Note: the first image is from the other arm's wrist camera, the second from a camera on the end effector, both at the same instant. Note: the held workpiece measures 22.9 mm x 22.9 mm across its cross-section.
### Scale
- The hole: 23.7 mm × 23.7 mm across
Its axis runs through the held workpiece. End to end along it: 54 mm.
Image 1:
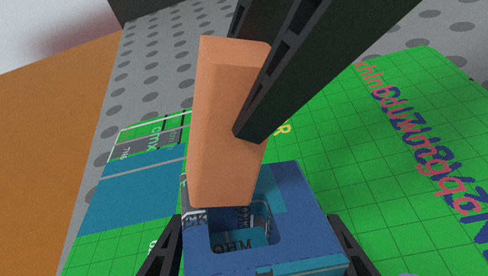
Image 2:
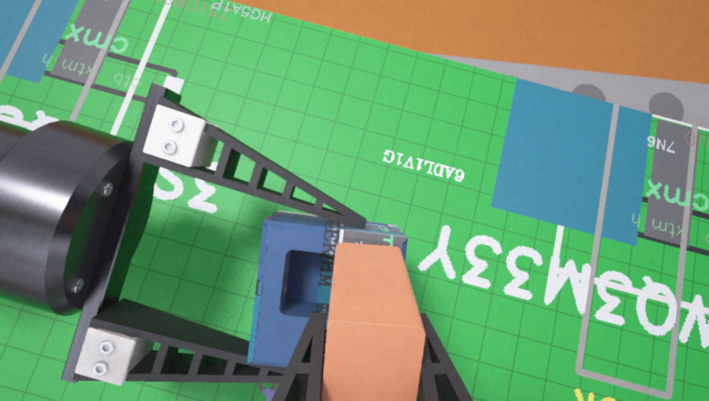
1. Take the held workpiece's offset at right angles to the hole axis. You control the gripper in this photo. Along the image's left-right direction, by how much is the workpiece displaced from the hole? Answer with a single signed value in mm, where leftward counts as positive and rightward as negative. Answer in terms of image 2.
-17.8 mm
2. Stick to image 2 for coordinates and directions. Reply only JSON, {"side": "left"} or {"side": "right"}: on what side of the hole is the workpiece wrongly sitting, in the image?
{"side": "right"}
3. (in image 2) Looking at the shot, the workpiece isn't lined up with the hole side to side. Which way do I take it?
Left
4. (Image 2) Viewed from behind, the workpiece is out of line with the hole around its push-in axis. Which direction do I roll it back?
Clockwise
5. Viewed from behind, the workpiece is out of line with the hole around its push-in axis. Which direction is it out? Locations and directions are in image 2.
Counterclockwise
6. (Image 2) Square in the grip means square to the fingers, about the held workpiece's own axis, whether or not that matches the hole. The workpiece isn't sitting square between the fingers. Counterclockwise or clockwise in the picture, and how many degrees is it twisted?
Clockwise, 5°
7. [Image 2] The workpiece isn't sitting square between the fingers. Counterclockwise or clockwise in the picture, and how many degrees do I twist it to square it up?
Counterclockwise, 5°
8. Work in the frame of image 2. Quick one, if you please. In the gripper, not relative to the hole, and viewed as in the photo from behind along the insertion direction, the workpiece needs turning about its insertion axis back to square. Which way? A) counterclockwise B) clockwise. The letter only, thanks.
A
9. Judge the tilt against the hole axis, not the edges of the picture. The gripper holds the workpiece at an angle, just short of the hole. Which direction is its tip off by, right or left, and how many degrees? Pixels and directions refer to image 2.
Right, 2 degrees
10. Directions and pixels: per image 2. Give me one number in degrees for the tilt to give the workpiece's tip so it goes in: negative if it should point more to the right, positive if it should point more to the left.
+2°
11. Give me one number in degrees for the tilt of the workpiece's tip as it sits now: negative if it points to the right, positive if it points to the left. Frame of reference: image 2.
-2°
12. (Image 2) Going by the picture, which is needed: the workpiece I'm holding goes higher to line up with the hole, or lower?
lower
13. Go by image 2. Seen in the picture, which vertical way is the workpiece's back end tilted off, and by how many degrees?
Down, 11°
